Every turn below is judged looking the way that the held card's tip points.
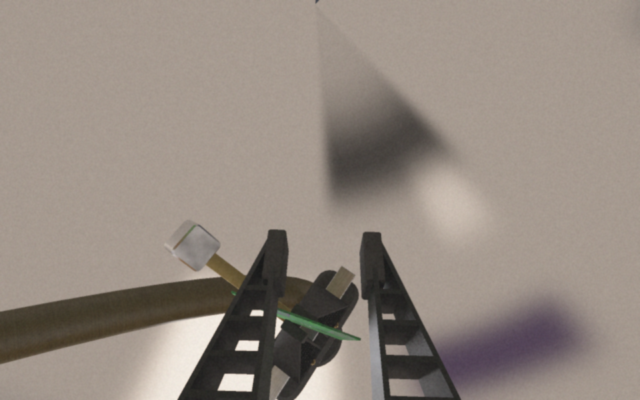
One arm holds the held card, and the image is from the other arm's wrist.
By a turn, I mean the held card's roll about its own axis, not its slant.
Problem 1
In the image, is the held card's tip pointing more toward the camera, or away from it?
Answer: toward

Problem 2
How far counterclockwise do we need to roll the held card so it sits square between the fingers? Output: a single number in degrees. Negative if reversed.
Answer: 15.6

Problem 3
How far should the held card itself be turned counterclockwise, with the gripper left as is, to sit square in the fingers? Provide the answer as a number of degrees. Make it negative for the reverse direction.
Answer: 15.6
